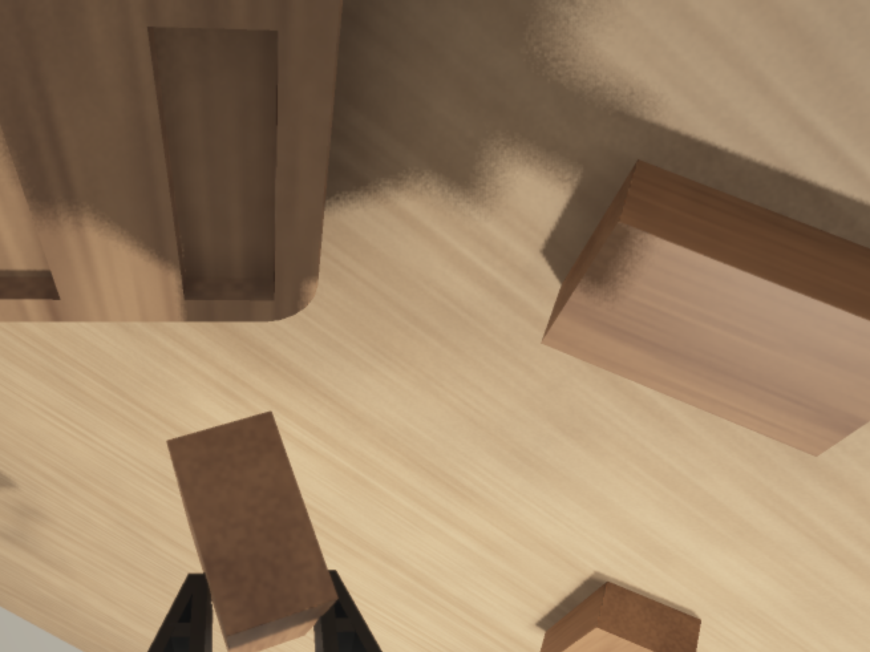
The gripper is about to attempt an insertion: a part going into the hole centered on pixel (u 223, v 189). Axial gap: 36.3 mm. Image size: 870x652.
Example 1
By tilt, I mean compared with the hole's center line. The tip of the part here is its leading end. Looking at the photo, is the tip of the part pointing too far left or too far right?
It's pointing too far left.

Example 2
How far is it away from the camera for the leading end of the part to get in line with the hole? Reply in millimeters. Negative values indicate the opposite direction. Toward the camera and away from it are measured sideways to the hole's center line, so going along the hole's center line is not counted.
-24.7

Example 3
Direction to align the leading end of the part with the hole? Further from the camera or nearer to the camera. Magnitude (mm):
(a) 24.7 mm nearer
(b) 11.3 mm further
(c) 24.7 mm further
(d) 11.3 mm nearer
a

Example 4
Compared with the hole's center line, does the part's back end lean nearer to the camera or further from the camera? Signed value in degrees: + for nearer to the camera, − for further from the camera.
-11.4

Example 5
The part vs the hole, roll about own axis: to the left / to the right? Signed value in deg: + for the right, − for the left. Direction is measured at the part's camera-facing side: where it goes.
0.0

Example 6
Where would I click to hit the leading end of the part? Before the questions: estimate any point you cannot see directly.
[222, 478]

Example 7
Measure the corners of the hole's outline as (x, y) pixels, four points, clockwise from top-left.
[147, 26], [278, 30], [274, 300], [184, 300]

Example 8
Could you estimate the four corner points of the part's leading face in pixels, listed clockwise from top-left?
[165, 440], [271, 410], [261, 504], [189, 526]

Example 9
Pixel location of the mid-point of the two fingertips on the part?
[262, 591]

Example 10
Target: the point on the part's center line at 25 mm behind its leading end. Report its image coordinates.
[273, 632]

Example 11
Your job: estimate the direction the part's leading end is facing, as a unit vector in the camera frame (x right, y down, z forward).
[-0.33, -0.91, 0.25]

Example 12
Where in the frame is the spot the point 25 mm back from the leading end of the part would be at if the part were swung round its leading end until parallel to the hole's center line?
[220, 634]

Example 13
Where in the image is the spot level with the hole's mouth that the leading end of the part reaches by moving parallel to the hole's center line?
[225, 303]

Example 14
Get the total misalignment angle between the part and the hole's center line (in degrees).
21.2°
